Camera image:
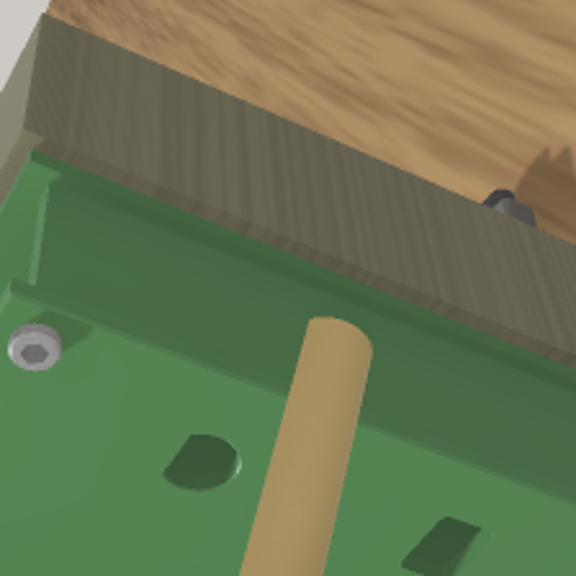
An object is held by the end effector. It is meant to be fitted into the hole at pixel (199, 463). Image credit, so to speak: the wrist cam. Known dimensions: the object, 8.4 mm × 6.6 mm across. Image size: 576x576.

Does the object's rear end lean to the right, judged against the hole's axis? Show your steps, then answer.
Tip at (332, 345)
20 mm back along its center line: (292, 503)
If it were straight, that would be at (352, 495)
The difference has a component of 59.8 px to the left
At about 10.86 px/mm, that's 59.8 / 10.86 = 5.5 mm
Its rear end leans asin(5.5 / 20) = 16° that way, so its tip points to the right
Answer: No
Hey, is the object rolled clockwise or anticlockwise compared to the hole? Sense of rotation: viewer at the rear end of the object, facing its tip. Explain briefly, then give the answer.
Across its tip, its midline runs from (301, 340) to (363, 350)
Matched to the hole, that would run from (305, 330) to (359, 360)
So it's rolled about 30° anticlockwise
Answer: Anticlockwise
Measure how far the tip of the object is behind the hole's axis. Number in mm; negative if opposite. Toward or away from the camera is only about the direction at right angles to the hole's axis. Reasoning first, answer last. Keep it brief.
Tip at (332, 345), hole at (199, 463)
Gap along the axis ≈ 8.4 mm
Pushed straight in, it lands at (325, 292)
Its miss has a component of 162.2 px toward the viewer
Scale that way ≈ 6.34 px/mm
Offset = 162.2 / 6.34 = 25.6 mm
Answer: -25.6
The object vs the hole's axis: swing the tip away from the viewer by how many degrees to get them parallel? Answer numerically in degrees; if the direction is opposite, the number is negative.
5
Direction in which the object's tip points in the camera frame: [0.26, -0.63, 0.74]
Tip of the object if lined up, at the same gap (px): (200, 518)
